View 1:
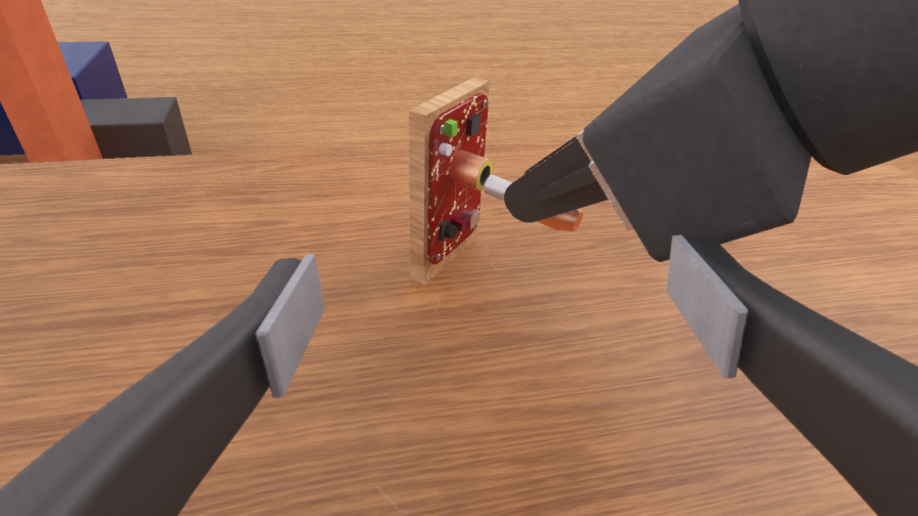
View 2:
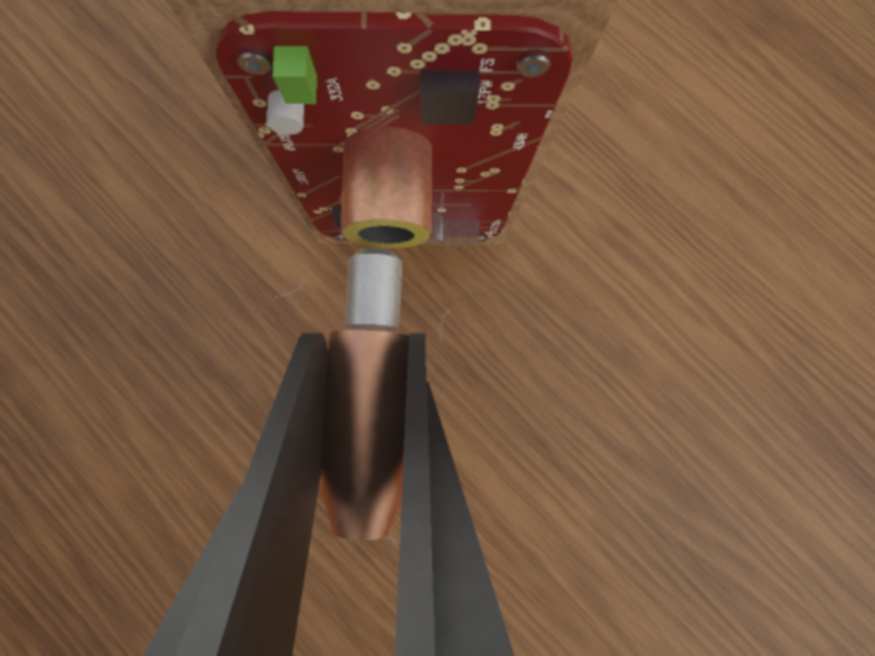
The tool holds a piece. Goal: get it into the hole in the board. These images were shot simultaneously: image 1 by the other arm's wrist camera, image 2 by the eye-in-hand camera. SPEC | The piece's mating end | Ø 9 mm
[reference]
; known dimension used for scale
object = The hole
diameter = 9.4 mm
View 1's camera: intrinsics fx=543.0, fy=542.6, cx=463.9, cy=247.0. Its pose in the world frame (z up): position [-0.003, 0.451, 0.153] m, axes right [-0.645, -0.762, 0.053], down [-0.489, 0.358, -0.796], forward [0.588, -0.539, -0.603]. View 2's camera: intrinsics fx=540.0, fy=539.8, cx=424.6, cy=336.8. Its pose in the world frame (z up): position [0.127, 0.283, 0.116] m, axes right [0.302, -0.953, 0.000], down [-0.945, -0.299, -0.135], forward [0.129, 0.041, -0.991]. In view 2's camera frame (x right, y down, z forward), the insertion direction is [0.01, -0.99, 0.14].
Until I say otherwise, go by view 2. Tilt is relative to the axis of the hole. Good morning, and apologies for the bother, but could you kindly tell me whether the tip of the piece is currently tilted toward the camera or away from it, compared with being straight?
Toward
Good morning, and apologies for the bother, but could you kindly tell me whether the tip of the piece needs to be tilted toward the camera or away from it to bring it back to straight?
Away
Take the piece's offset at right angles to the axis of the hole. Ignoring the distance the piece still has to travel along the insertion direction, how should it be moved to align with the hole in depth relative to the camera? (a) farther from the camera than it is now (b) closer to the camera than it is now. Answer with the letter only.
b
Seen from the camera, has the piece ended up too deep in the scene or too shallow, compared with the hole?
Too deep
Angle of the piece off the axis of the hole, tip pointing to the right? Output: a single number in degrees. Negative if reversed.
2
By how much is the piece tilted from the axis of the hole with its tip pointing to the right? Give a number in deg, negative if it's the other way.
2
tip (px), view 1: x=487, y=183
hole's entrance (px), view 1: x=485, y=175
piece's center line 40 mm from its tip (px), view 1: x=565, y=216
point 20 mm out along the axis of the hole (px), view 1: x=523, y=189
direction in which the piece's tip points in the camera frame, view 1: [-0.82, -0.40, 0.41]
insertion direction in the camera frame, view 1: [-0.84, -0.36, 0.40]
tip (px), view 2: x=376, y=253
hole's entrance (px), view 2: x=386, y=235
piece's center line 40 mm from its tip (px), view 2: x=362, y=495
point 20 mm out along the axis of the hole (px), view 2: x=384, y=355
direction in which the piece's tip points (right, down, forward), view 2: [0.04, -0.99, 0.11]
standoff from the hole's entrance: 2 mm
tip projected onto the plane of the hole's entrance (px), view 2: x=376, y=239
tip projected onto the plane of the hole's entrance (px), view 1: x=482, y=181
